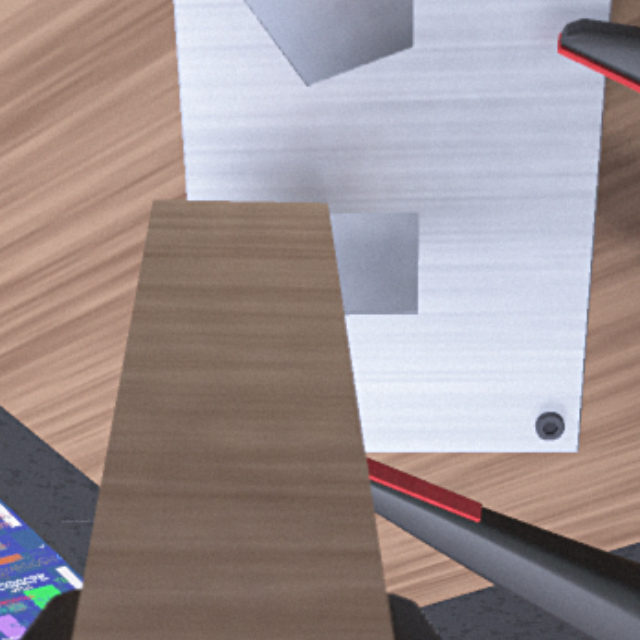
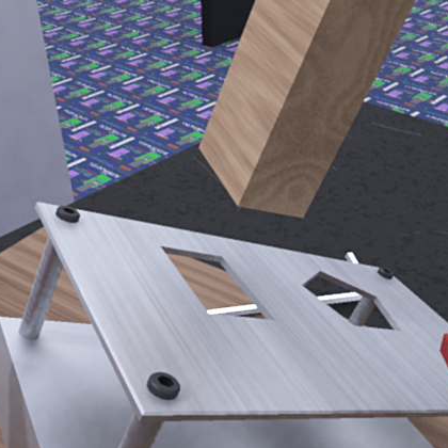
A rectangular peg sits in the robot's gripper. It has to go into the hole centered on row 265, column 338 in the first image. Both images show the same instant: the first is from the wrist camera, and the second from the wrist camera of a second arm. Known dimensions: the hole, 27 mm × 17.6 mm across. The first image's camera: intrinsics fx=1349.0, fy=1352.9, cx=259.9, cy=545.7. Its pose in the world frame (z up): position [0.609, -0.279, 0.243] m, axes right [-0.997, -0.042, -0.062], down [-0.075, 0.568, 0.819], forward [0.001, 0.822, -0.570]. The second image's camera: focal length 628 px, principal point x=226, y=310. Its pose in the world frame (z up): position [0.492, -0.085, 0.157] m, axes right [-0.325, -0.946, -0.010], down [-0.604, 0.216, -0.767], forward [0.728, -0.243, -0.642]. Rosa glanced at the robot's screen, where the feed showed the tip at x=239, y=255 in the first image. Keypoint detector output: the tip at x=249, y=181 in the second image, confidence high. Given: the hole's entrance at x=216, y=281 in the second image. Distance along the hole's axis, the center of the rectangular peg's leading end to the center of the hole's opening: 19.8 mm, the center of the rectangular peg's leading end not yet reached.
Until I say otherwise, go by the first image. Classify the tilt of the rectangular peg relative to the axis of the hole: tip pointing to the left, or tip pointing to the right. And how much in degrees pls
Left, 6°
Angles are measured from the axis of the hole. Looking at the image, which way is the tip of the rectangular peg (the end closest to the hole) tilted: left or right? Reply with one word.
left
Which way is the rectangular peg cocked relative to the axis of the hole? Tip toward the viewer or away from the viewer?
Toward
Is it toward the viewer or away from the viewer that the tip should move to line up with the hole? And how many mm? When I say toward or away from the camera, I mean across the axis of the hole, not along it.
Away, 3.6 mm
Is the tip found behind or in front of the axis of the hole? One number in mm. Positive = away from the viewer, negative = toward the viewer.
-3.6
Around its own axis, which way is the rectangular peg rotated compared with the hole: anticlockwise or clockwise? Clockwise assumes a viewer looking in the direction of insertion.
Clockwise
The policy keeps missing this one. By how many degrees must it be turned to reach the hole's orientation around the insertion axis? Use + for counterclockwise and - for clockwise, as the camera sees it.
4°
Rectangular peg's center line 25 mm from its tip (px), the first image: x=238, y=319
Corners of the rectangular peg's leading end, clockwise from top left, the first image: x=153, y=199, x=328, y=202, x=322, y=309, x=155, y=306
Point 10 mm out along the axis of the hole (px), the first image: x=336, y=283
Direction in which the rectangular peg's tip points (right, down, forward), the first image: [-0.01, -0.54, 0.84]
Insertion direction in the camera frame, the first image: [0.09, -0.47, 0.88]
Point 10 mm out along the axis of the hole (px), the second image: x=233, y=243
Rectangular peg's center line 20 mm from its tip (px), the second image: x=285, y=101
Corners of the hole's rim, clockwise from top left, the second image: x=160, y=245, x=221, y=256, x=275, y=320, x=208, y=313
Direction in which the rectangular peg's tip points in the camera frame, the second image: [-0.37, 0.76, 0.53]
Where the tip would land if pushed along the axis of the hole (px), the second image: x=216, y=253
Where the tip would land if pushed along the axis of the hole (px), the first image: x=251, y=222
